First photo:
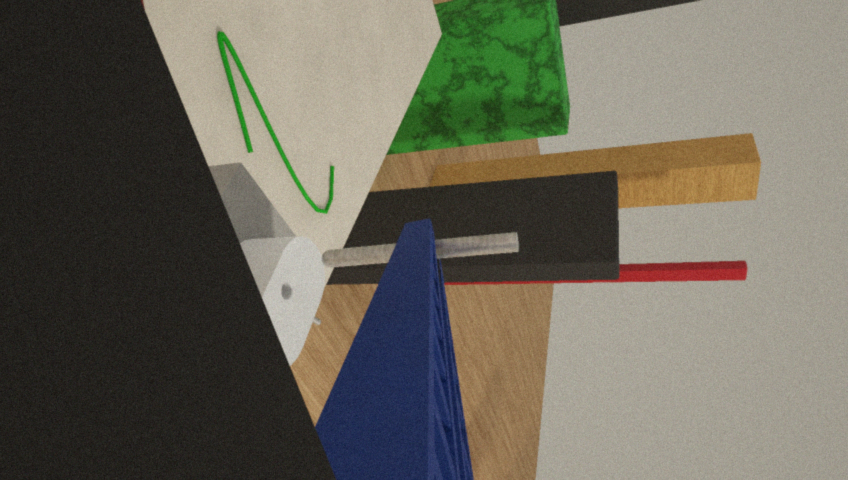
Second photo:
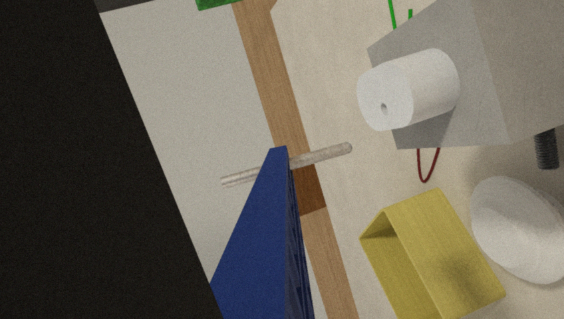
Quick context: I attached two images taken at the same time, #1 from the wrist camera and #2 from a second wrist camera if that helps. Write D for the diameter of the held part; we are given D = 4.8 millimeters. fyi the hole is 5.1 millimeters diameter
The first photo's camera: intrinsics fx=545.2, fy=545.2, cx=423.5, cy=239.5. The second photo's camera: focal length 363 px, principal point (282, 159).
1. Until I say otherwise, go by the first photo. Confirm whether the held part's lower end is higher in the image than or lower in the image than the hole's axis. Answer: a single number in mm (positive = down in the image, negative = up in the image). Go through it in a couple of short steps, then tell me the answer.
Tip at (322, 259), hole at (287, 290)
Gap along the axis ≈ 15.9 mm
Pushed straight in, it lands at (274, 261)
Its miss has a component of 30.2 px up in the image
Scale that way ≈ 3.47 px/mm
Offset = 30.2 / 3.47 = 8.7 mm
So: -8.7
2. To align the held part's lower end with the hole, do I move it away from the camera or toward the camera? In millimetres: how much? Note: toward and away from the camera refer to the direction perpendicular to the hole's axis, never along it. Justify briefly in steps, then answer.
The first photo: tip at (322, 259), hole at (287, 290)
The second photo: tip at (351, 146), hole at (383, 109)
Let g be the gap along the axis, d the offset away from the first photo's camera, and s the offset downward in the first photo
s ≈ -8.7 mm
In the first photo it looks 9.3 mm out along the axis: 0.81 g + 0.58 d + 0.02 s = 9.3
In the second photo it looks 9.9 mm across the axis (down is positive): -0.82 d - 0.58 s = 9.9
Solving: g = 15.9 mm, d = -5.9 mm
So: Away, 5.9 mm
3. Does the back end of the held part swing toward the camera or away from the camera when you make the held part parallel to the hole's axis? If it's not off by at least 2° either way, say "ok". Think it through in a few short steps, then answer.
If it were straight, the held part would be seen about 58° from end-on
It's seen about 63° from end-on
Its back end leans 63 - 58 = 5° away from the camera, so its tip points toward the camera
So: Toward
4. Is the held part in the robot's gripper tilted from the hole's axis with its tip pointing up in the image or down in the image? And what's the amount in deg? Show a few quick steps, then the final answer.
Tip at (322, 259)
50 mm back along its center line: (505, 243)
If it were straight, that would be at (501, 252)
The difference has a component of 10.1 px up in the image
At about 4.09 px/mm, that's 10.1 / 4.09 = 2.5 mm
Its back end leans asin(2.5 / 50) = 3° that way, so its tip points down in the image
So: Down, 3°
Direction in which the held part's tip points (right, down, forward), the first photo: [-0.96, 0.09, 0.27]
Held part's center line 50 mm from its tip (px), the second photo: (229, 181)
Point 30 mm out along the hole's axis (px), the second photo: (314, 132)
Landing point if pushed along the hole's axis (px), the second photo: (386, 134)
